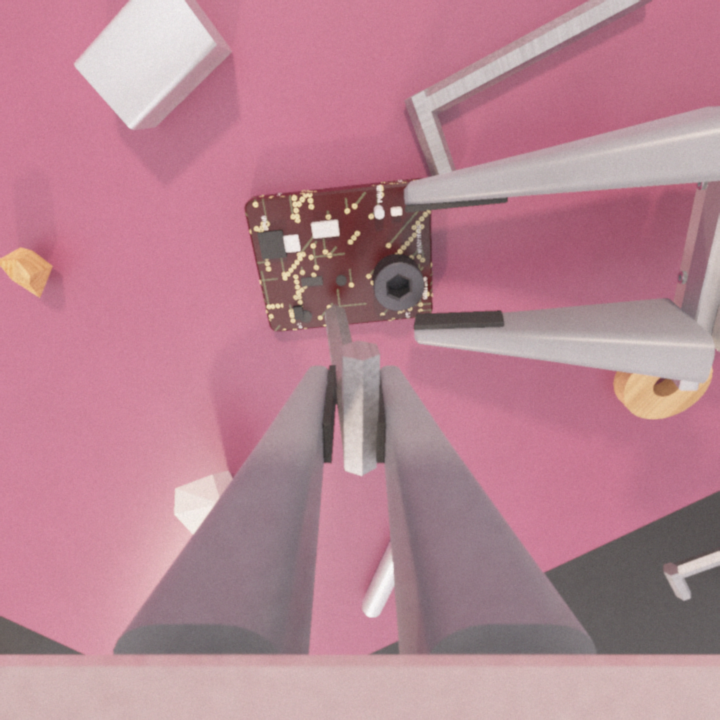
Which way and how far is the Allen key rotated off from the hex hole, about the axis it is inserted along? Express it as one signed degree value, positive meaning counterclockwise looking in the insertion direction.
-6°
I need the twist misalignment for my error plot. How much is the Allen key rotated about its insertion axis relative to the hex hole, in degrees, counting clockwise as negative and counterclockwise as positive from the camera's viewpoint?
-6°
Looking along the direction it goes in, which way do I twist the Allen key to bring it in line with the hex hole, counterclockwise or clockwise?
Twist it 6° counterclockwise.
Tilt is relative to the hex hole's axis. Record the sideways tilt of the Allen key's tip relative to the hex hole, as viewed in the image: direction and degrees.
Left, 5°
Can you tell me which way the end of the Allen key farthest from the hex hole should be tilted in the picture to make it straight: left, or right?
Left
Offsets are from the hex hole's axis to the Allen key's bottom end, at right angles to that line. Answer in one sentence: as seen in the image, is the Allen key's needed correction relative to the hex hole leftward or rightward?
Its needed correction is rightward.
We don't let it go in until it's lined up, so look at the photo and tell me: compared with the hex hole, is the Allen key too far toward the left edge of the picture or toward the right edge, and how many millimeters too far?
Toward the left edge, 27.2 mm
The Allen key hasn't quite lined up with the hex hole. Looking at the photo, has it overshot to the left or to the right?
It has overshot to the left.
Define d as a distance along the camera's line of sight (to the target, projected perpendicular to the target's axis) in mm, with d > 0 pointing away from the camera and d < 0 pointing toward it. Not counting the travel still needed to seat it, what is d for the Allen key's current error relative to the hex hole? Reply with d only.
8.0
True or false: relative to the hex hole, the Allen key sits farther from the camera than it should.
True
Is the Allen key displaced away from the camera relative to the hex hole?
Yes
